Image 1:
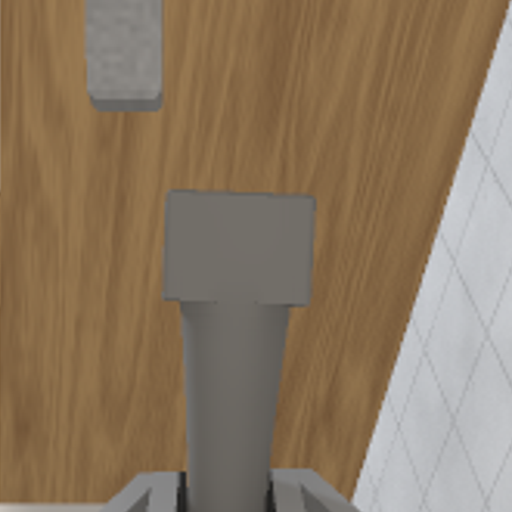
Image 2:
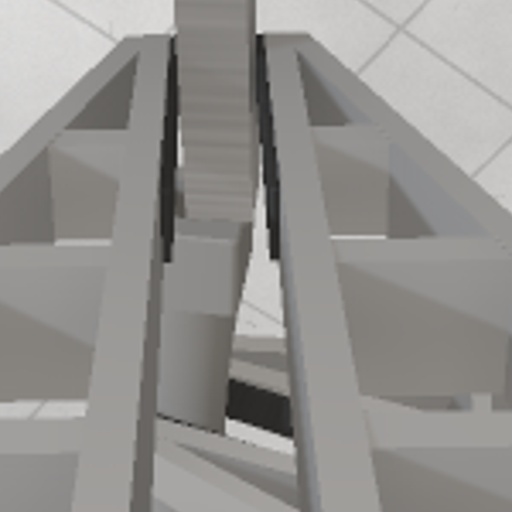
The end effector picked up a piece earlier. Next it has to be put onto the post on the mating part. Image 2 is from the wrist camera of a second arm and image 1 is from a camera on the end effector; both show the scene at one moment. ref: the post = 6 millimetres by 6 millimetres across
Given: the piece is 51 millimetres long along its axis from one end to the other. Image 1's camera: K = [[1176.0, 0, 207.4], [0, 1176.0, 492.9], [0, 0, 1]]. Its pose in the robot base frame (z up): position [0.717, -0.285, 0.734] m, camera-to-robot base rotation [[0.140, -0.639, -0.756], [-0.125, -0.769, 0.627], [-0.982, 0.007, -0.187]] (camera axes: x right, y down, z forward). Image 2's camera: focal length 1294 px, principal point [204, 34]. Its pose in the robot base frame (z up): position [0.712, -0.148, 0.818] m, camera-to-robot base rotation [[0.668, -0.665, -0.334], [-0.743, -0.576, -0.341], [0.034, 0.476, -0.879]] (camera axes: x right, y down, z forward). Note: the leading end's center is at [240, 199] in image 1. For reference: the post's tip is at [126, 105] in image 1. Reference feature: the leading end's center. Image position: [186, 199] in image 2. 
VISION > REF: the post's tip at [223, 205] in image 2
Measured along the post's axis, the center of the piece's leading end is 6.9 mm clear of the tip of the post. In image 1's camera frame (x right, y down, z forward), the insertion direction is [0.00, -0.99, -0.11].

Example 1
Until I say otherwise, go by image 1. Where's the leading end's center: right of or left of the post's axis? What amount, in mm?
right, 10 mm
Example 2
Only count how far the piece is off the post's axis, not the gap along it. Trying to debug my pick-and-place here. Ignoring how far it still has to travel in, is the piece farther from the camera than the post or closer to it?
Farther
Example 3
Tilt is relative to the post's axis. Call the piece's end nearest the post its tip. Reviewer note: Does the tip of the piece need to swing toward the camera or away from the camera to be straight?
The tip needs to swing 2° away from the camera.
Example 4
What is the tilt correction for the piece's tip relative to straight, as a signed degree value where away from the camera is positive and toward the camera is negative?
+2°
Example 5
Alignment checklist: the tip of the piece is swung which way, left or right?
right
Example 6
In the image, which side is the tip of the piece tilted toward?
Right
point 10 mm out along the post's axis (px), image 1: [127, 228]
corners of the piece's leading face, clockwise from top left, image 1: [165, 188], [317, 194], [306, 208], [171, 202]
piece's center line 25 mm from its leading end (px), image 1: [227, 480]
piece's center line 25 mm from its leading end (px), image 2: [185, 387]
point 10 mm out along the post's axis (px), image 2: [227, 289]
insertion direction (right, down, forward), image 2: [-0.04, -0.87, -0.49]
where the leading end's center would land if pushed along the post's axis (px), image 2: [183, 142]
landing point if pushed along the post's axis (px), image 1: [240, 118]
